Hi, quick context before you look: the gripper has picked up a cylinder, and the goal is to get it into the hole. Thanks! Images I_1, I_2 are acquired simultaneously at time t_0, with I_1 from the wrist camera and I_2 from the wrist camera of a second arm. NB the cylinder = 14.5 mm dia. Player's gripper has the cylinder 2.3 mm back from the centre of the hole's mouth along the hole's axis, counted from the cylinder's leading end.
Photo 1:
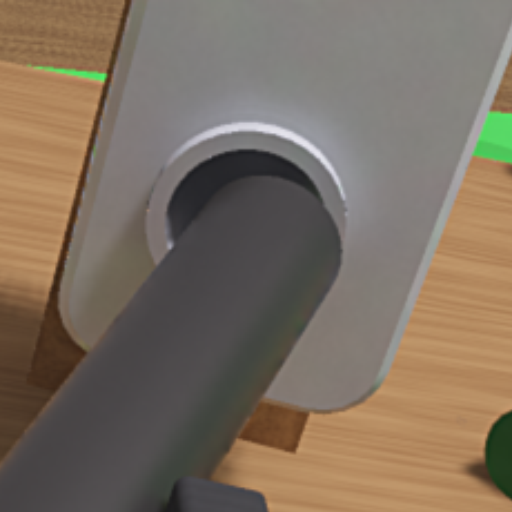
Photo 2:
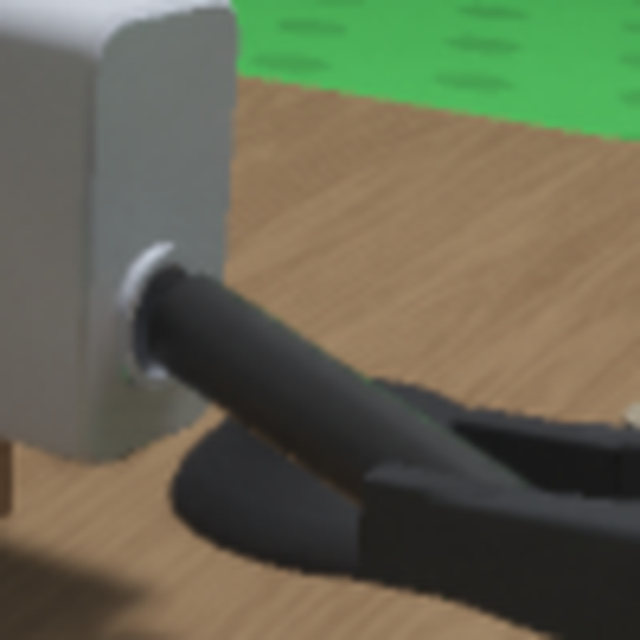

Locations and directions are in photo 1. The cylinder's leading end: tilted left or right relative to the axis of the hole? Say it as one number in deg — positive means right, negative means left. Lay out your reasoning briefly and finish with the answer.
Leading end at [269, 245]
30 mm back along its center line: [160, 399]
If it were straight, that would be at [268, 389]
The difference has a component of 107.8 px left
At about 12.05 px/mm, that's 107.8 / 12.05 = 8.9 mm
Its rear end leans asin(8.9 / 30) = 17° that way, so its leading end points right
Final answer: 17
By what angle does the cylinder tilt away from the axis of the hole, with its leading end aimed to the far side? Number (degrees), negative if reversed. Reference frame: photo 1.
-4
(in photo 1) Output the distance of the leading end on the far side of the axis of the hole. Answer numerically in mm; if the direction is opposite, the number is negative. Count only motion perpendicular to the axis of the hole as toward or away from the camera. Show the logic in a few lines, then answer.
Photo 1: leading end at [269, 245], hole at [245, 226]
Photo 2: leading end at [187, 323], hole at [164, 321]
Let g be the gap along the axis, d the offset away from photo 1's camera, and s the offset to the right in photo 1
s ≈ 2.3 mm
In photo 1 it looks 1.8 mm out along the axis: 0.38 g + 0.92 d - 0.02 s = 1.8
In photo 2 it looks 3.3 mm out along the axis: 0.84 g + 0.32 d + 0.44 s = 3.3
Solving: g = 2.3 mm, d = 1.0 mm
Final answer: 1.0
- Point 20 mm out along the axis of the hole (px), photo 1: [242, 313]
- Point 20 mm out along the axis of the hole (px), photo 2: [282, 354]
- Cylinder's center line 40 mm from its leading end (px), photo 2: [372, 449]
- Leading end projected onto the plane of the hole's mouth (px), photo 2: [174, 319]
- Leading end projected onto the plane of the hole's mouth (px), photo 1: [269, 236]
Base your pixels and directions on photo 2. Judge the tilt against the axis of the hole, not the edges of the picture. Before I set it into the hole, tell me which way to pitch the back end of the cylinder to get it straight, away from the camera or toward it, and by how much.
Away from the camera by 12°
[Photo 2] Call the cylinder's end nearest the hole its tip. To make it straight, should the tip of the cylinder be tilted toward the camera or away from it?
The tip should be tilted 12° toward the camera.
